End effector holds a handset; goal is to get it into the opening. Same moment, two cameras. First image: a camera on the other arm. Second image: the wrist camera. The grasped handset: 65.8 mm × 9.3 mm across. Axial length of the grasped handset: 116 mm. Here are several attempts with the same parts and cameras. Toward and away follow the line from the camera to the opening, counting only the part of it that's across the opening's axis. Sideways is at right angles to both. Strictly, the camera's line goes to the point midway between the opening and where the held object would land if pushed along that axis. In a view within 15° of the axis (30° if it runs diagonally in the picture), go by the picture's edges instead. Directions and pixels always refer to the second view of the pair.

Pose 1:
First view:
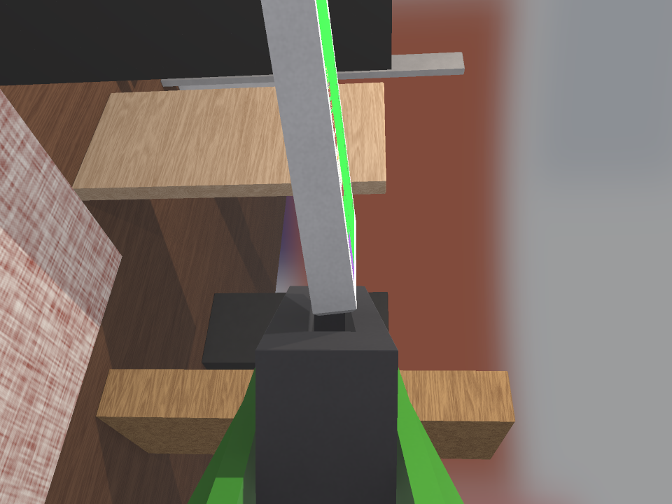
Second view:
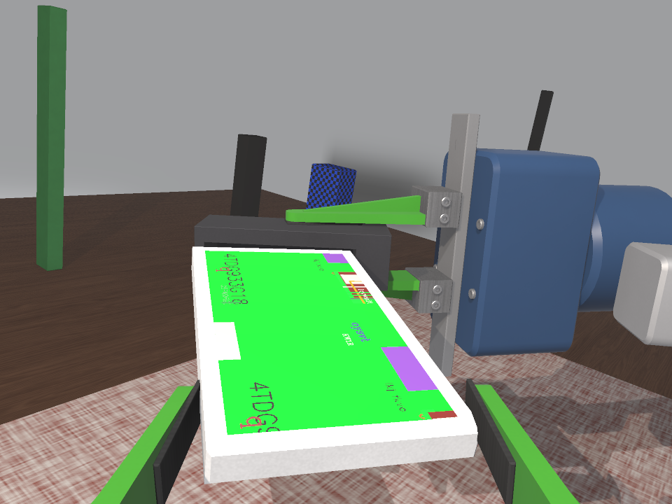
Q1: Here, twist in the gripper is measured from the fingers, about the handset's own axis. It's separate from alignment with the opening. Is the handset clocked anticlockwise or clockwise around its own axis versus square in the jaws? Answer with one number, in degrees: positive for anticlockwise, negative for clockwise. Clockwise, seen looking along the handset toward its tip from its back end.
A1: -8

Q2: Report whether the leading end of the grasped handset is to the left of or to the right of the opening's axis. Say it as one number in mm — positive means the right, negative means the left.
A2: -2.5
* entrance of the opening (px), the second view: (280, 256)
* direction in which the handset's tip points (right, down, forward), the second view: [-0.26, -0.38, 0.89]

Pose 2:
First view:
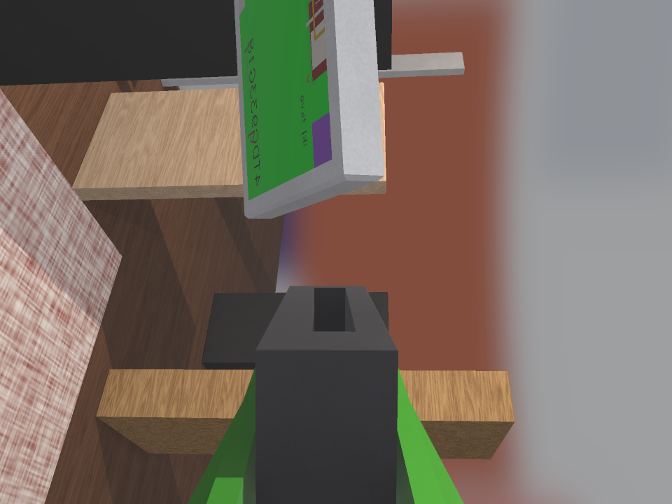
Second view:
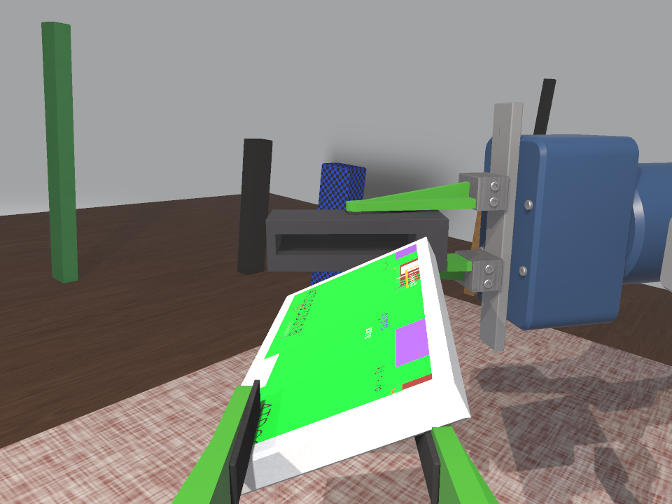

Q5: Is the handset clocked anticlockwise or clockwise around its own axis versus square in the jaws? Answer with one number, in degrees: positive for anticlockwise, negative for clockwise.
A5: 26

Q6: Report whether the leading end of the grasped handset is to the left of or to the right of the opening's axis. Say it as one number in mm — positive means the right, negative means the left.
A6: 5.2
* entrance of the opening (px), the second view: (345, 244)
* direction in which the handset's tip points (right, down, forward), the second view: [0.11, -0.29, 0.95]
